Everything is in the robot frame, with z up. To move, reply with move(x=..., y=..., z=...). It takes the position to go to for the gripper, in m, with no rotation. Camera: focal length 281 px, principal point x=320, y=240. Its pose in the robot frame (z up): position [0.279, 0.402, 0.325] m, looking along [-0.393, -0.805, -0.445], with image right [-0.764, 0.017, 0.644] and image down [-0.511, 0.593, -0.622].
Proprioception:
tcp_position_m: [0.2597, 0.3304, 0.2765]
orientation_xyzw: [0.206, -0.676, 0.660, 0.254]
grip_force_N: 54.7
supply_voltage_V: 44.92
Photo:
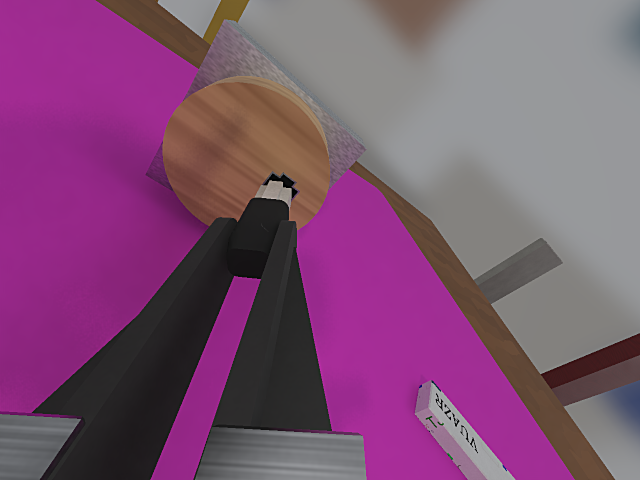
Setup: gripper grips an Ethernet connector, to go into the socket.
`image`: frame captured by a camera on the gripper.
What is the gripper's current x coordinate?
0.2597 m
